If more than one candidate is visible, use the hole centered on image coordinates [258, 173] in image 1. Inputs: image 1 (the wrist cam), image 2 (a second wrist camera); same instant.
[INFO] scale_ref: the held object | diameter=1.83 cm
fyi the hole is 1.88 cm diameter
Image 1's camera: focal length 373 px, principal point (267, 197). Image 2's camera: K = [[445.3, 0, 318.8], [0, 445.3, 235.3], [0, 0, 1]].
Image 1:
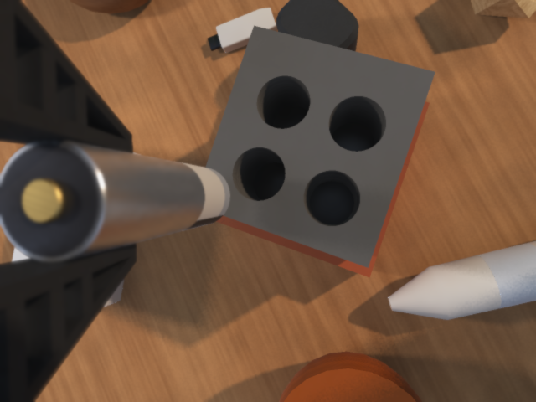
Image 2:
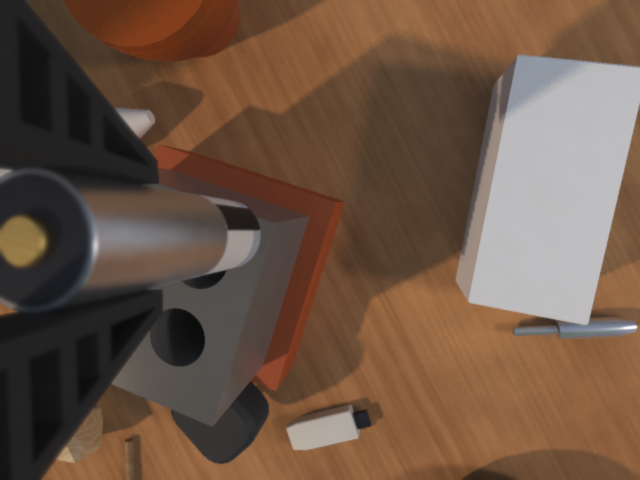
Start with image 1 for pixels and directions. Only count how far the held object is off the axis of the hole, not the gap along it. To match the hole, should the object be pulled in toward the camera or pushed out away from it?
Pulled in

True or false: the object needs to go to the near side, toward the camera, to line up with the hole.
True

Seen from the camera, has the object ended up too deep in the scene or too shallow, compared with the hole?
Too deep

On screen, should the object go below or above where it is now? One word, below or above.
above

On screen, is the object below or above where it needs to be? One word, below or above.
below

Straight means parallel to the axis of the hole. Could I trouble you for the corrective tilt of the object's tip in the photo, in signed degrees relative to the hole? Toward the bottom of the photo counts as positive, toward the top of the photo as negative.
+4°

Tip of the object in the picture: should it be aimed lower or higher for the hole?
lower
